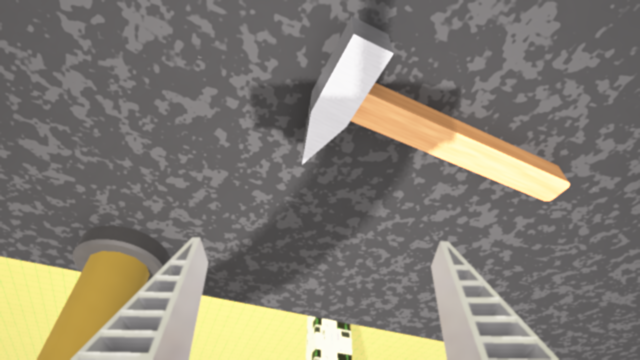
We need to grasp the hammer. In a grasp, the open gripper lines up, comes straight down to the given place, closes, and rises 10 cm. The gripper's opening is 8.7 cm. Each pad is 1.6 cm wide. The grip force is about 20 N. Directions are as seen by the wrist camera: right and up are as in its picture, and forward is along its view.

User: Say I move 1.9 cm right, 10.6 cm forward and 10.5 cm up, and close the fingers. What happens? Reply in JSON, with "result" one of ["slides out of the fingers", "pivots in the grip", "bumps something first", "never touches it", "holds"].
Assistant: {"result": "holds"}

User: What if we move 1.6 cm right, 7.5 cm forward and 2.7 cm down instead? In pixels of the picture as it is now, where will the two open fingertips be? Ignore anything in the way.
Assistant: [272, 274] and [425, 276]

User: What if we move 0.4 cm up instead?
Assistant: [204, 241] and [435, 244]

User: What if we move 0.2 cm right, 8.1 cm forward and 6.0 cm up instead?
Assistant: [248, 122] and [397, 124]

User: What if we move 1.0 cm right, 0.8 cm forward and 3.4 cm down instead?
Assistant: [236, 332] and [455, 336]

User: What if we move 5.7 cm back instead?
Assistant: [130, 295] and [508, 301]

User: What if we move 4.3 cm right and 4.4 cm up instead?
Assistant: [319, 134] and [550, 138]

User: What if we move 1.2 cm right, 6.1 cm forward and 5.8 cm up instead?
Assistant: [260, 120] and [423, 122]
